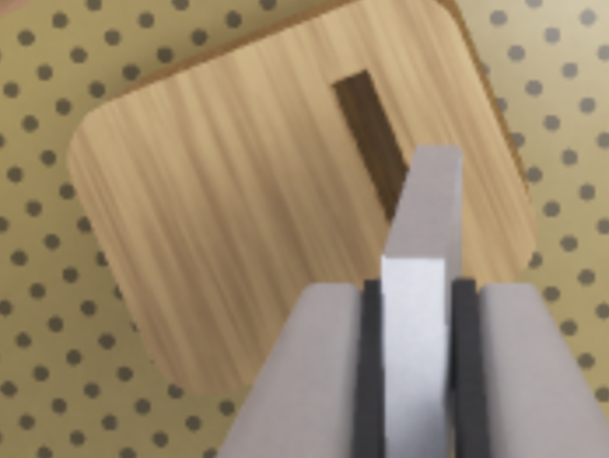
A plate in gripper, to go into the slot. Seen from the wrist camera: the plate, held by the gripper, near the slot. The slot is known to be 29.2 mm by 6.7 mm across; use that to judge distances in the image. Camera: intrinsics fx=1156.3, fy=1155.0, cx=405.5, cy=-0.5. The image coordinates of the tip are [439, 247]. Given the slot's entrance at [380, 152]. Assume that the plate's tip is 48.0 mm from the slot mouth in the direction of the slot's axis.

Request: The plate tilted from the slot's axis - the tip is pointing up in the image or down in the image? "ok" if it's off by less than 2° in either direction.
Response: ok
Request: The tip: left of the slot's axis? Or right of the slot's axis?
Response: Right
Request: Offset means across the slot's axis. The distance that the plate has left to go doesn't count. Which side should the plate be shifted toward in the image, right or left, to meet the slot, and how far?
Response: Left, 11.2 mm
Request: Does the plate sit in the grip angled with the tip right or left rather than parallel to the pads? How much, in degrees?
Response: 4.1° right
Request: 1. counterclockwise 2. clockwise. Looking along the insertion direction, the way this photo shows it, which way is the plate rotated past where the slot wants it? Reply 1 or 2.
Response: 2
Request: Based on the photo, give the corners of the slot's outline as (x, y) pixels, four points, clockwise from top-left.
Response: [331, 84], [366, 70], [429, 220], [394, 234]
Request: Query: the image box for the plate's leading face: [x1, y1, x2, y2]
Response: [416, 144, 461, 349]
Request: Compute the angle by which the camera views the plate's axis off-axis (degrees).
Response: 18.5
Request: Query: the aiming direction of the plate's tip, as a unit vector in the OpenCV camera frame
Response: [0.08, -0.11, 0.99]
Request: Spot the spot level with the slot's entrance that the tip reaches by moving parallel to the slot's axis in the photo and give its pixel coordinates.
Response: [443, 162]
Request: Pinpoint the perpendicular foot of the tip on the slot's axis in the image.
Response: [357, 235]
